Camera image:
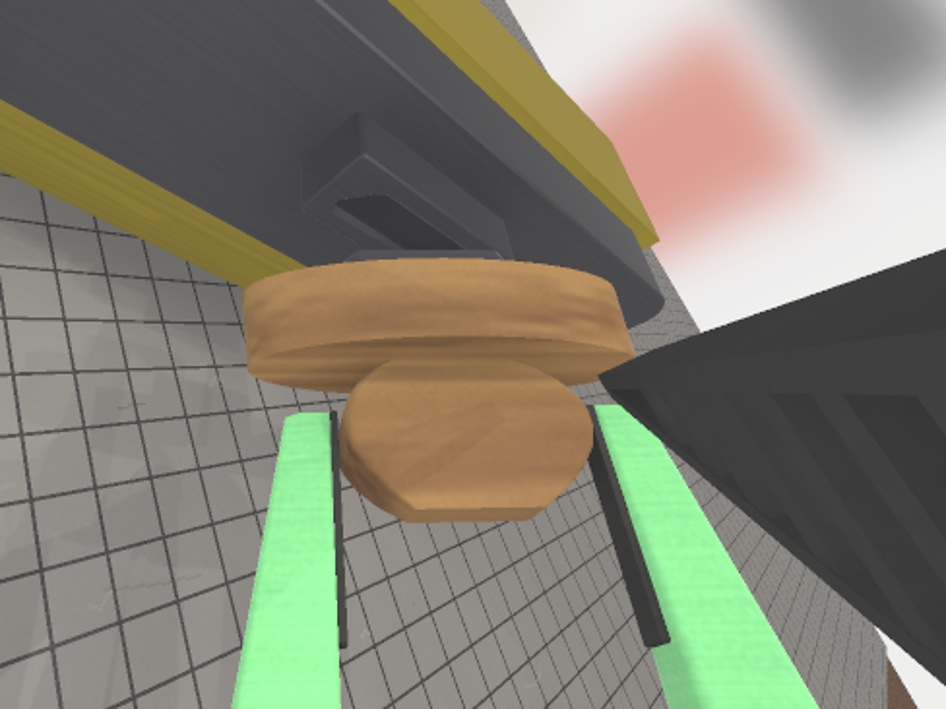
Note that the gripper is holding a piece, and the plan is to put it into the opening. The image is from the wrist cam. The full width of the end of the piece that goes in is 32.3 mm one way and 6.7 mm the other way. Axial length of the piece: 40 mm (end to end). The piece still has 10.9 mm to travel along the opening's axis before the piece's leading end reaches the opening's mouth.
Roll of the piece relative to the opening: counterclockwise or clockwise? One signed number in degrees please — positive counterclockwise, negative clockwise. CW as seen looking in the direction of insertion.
37

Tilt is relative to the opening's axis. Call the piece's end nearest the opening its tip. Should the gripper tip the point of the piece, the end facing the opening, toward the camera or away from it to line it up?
Away from it

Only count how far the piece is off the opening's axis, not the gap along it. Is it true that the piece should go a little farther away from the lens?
Yes

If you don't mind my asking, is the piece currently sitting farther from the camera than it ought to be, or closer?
closer

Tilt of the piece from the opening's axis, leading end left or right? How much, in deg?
left, 1°

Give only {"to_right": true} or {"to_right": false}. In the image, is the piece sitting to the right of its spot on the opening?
{"to_right": true}

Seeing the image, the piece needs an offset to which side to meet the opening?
The left

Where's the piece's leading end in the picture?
(423, 262)

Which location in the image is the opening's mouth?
(414, 239)

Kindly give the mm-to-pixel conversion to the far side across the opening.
3.7

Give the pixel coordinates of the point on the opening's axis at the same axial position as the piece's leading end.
(421, 286)

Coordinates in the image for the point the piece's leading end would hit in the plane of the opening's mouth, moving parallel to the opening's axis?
(415, 214)
